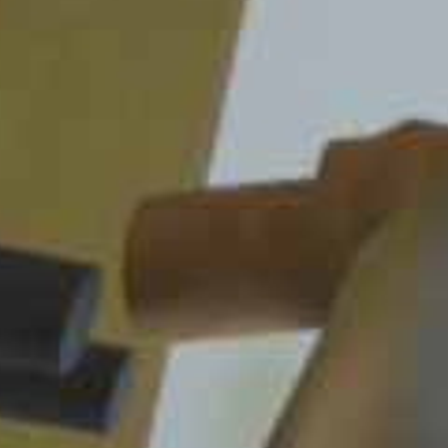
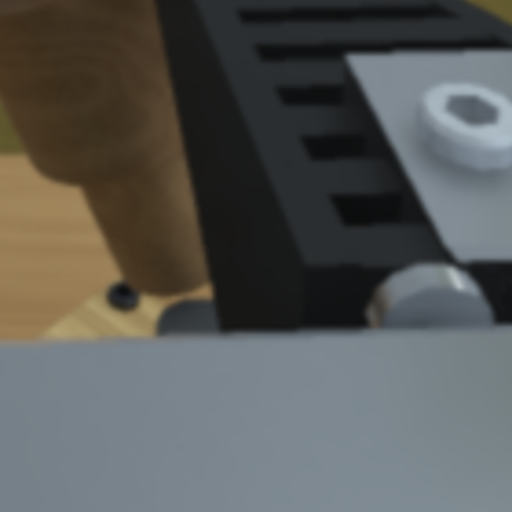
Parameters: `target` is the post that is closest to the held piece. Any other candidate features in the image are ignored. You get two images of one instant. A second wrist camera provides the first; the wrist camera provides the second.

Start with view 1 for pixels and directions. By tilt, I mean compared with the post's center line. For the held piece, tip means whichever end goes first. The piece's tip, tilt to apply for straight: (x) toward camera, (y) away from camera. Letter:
x
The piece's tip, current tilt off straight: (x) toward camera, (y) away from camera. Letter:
y
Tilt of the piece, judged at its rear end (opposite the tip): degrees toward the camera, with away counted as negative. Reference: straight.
14°
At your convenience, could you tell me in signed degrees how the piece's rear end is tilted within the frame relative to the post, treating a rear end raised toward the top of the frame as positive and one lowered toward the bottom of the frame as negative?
+17°
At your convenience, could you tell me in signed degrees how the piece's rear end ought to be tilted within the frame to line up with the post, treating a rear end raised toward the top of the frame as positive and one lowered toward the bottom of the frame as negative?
-17°
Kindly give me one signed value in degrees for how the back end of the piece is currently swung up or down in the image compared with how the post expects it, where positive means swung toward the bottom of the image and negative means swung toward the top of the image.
-17°
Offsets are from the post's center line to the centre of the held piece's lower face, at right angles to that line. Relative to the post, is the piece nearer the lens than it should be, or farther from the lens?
Farther
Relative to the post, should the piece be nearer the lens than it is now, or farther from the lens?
Nearer
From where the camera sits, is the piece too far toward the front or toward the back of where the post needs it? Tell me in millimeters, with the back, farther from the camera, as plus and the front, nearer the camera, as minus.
+8 mm
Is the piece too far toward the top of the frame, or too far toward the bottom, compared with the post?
Too far toward the top
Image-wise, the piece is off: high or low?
High
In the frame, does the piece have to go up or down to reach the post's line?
It has to go down in the frame.
